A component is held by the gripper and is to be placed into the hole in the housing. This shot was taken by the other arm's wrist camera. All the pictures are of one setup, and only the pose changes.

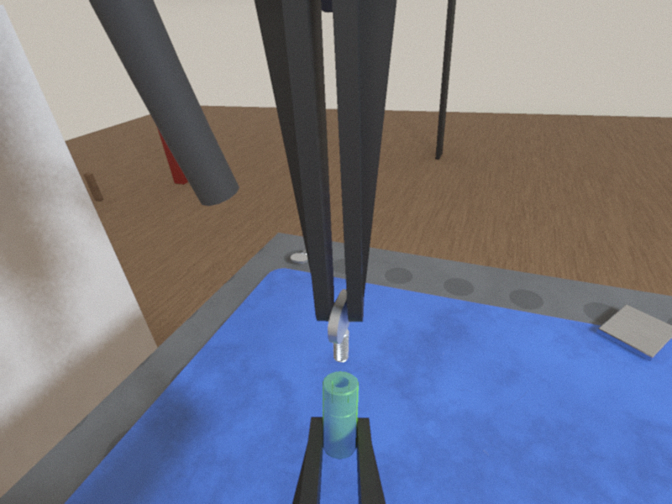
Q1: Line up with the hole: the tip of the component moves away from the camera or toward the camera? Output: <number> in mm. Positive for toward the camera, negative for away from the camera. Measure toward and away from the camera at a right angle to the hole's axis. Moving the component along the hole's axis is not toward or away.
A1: +3.7

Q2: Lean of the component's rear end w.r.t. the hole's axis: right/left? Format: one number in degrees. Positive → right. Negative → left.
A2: 0

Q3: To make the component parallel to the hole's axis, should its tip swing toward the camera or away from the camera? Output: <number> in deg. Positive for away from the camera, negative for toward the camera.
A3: -9

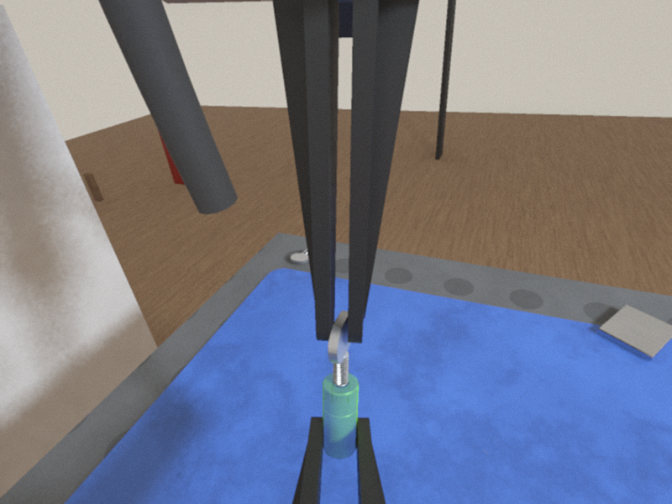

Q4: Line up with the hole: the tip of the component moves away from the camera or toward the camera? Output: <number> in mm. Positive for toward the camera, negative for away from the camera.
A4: 0.0

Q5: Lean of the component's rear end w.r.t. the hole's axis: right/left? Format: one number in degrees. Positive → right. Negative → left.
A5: 0

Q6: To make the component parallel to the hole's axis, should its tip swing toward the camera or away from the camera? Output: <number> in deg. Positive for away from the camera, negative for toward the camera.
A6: 0
